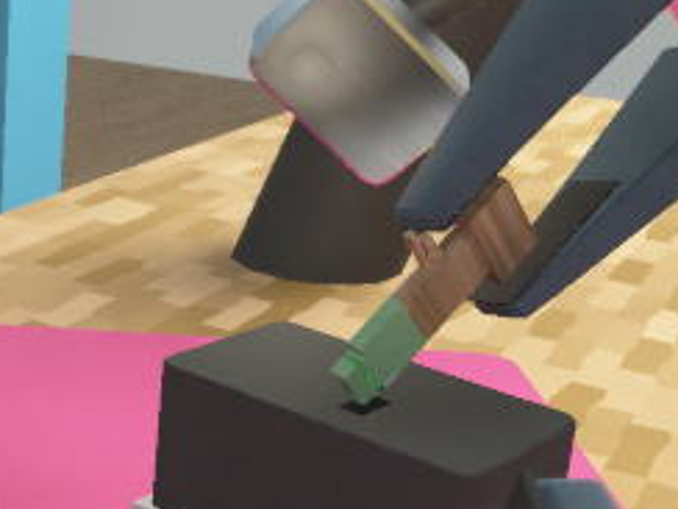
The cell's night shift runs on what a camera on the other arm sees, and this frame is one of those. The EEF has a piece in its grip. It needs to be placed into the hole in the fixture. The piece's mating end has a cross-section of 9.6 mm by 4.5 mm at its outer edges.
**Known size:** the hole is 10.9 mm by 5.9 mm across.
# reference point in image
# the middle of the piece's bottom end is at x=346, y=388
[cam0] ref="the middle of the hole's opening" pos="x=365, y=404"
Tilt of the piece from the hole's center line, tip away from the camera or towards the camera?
Towards
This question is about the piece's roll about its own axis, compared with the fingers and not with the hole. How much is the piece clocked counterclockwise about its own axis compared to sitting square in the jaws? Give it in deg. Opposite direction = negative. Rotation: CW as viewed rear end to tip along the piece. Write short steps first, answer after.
Across its tip, its midline runs from x=339, y=383 to x=354, y=392
Square in the fingers, that would run from x=342, y=386 to x=351, y=389
So it's rolled about 25° counterclockwise
Answer: +25
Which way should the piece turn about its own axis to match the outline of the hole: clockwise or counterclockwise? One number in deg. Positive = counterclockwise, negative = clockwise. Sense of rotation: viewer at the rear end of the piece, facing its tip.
+12
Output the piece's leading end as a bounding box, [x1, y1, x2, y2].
[330, 370, 363, 405]
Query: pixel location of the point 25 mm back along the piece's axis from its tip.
x=428, y=297
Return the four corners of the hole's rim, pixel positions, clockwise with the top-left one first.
x=337, y=406, x=367, y=393, x=392, y=402, x=362, y=415
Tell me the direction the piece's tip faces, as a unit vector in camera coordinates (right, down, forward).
[-0.68, 0.72, -0.15]
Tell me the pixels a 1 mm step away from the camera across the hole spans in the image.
1.8
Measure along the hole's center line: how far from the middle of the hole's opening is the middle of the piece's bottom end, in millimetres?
4.1 mm
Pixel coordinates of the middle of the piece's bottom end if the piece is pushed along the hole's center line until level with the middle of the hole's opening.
x=344, y=407
